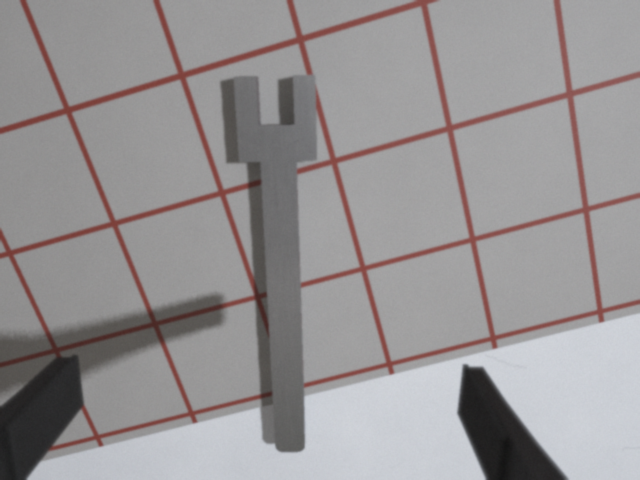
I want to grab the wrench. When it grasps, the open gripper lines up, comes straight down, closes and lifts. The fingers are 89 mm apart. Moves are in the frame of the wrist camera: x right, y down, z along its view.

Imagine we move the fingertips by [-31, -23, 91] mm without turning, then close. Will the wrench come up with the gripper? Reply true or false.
true

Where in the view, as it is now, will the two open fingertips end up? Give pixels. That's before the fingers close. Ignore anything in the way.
[112, 264] and [325, 269]

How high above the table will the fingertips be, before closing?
3 mm
